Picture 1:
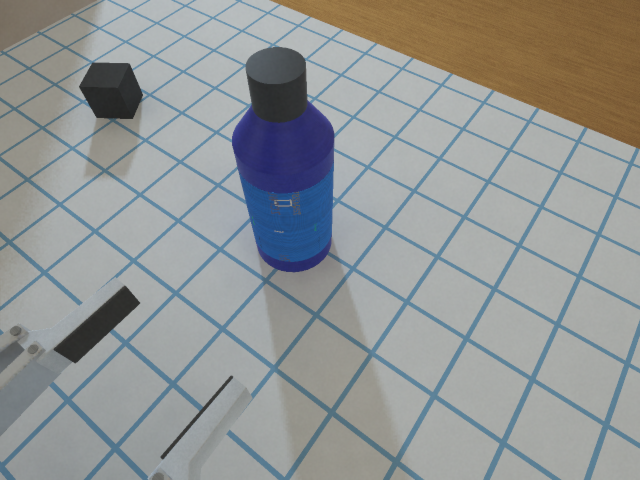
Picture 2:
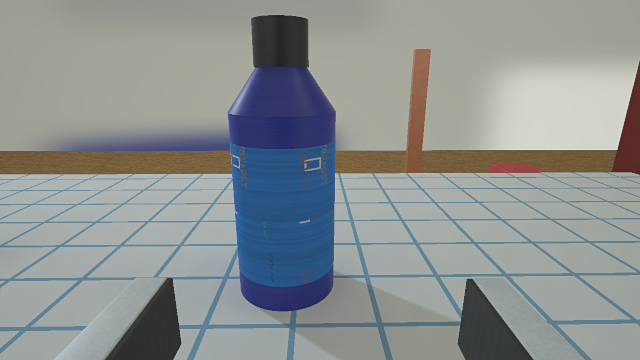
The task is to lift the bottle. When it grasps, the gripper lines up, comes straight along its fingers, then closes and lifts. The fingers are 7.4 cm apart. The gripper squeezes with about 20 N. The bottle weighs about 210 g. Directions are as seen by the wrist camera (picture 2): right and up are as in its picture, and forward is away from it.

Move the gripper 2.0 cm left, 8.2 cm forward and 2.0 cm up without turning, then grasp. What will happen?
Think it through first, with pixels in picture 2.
Open fingertips: (206, 207) and (354, 207)
Their height above the table: 5.7 cm
Way in: clear.
The fingers overlap it by 0.5 cm from their tips.
They meet a corner or a slope.
That's too steep for friction to hold.
Answer: It slips out as the fingers close.

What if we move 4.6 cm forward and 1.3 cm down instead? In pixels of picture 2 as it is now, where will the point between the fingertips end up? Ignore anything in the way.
(319, 300)

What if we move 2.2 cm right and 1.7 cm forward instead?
(390, 291)

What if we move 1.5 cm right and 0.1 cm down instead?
(377, 315)

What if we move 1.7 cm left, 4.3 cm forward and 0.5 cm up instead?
(274, 255)

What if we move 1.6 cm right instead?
(381, 311)
